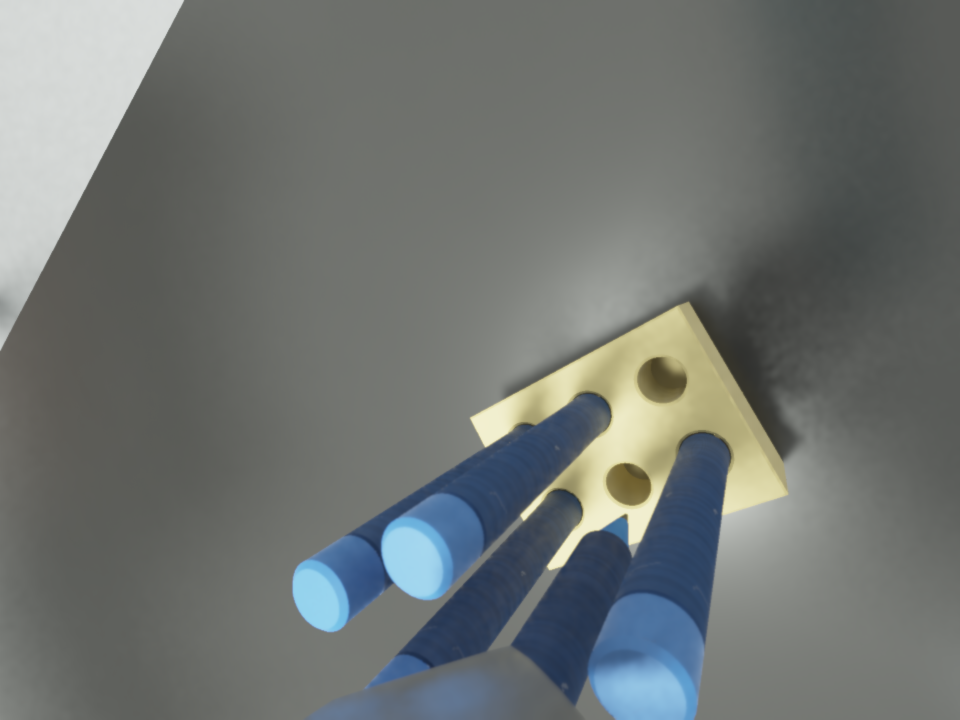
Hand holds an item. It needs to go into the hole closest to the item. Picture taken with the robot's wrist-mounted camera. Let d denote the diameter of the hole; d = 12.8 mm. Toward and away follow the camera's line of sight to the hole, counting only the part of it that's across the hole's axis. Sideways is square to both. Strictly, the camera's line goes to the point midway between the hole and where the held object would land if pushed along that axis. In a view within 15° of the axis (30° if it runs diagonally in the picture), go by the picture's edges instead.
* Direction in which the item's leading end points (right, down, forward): [0.47, -0.14, 0.87]
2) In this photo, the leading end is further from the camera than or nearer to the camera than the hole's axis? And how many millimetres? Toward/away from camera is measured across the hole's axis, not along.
Further, 0.2 mm
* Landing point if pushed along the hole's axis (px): (638, 492)
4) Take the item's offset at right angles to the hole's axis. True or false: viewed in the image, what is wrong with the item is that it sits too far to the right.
True
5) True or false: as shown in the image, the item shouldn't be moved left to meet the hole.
False
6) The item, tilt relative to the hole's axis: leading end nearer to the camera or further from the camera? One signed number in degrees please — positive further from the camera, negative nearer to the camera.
0.2
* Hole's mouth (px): (627, 485)
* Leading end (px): (626, 515)
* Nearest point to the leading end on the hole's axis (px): (614, 507)
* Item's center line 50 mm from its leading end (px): (563, 633)
